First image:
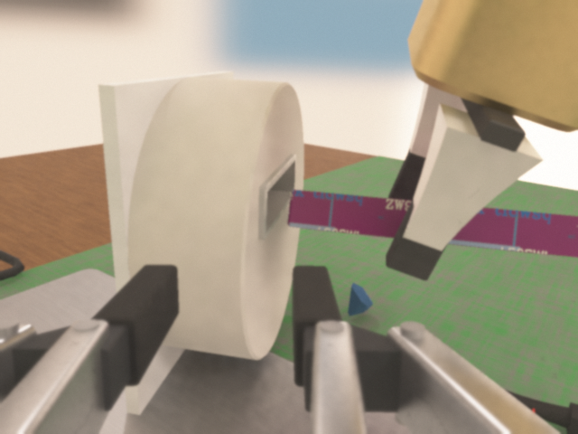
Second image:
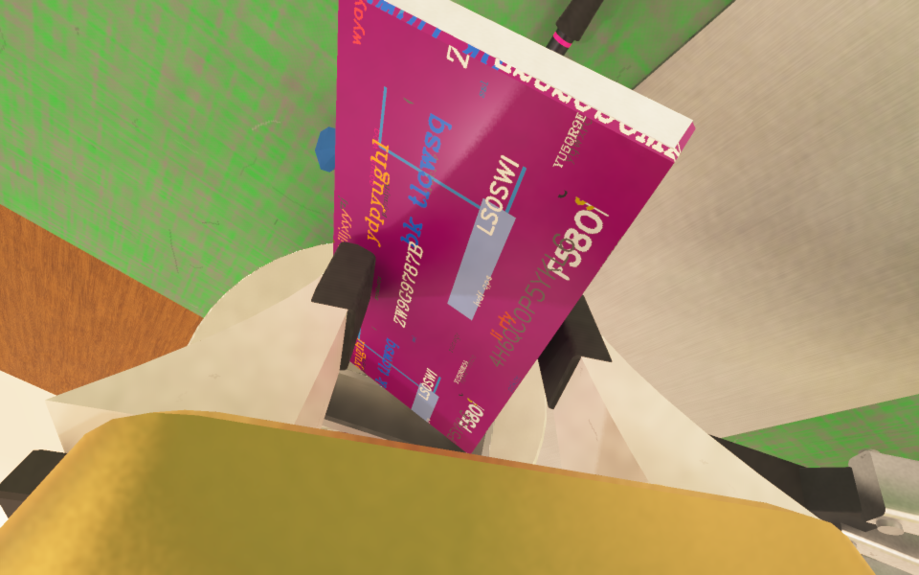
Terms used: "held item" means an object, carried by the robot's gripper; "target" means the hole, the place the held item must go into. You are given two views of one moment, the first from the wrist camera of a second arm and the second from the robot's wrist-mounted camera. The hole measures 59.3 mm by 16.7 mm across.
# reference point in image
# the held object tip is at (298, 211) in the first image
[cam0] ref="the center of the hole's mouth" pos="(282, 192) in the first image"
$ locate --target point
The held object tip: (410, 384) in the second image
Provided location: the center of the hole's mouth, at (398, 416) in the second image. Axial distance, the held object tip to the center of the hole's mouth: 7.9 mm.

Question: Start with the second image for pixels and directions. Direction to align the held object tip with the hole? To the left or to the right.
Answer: Left
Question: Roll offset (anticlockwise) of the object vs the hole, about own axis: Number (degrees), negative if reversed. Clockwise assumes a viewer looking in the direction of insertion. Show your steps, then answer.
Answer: Across its tip, its midline runs from (347, 336) to (479, 437)
Matched to the hole, that would run from (329, 358) to (490, 411)
So it's rolled about 21° clockwise
=> -21
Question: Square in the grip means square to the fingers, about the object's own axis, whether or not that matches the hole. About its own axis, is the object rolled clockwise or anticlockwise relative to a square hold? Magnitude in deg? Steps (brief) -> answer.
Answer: Across its tip, its midline runs from (347, 336) to (479, 437)
Square in the fingers, that would run from (325, 369) to (491, 399)
So it's rolled about 30° clockwise
=> 30° clockwise
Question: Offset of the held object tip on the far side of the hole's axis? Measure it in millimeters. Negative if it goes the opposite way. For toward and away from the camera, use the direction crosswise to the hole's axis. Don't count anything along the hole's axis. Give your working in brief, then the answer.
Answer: The second image: tip at (410, 384), hole at (398, 416)
The first image: tip at (298, 211), hole at (282, 192)
Let g be the gap along the axis, d the offset away from the second image's camera, and s the offset to the right in the second image
s ≈ 0.6 mm
In the second image it looks 10.7 mm out along the axis: 0.42 g + 0.91 d = 10.7
In the first image it looks 8.1 mm out along the axis: 0.98 g + 0.06 d - 0.18 s = 8.1
Solving: g = 7.9 mm, d = 8.1 mm
=> 8.1
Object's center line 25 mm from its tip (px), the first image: (355, 217)
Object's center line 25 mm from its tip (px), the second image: (423, 343)
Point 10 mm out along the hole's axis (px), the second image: (402, 403)
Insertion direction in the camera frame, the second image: [-0.23, 0.64, 0.73]
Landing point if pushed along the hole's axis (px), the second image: (407, 395)
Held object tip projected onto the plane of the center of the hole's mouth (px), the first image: (281, 209)
